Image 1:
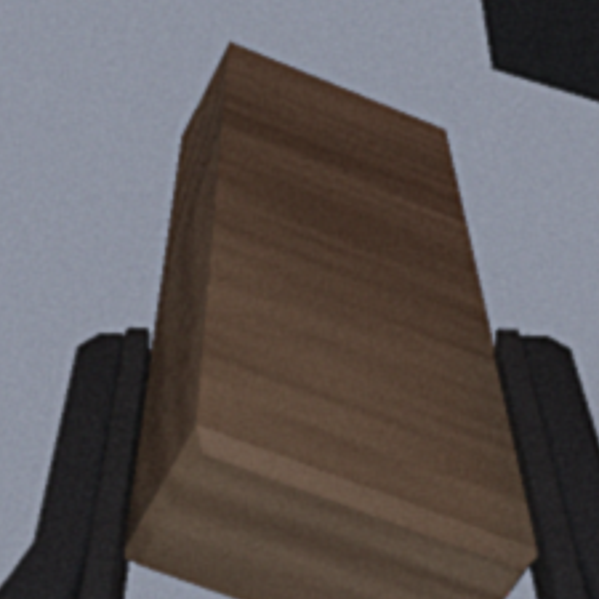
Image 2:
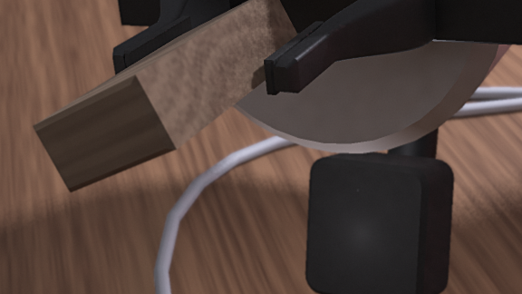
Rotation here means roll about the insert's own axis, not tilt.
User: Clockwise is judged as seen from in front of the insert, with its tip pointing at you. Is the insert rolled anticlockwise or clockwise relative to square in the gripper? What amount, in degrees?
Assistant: 25° anticlockwise
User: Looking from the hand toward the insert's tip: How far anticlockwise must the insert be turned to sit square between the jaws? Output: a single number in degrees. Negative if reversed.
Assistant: 25
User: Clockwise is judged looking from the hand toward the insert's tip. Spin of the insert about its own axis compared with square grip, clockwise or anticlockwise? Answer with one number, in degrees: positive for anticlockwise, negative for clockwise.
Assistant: -25
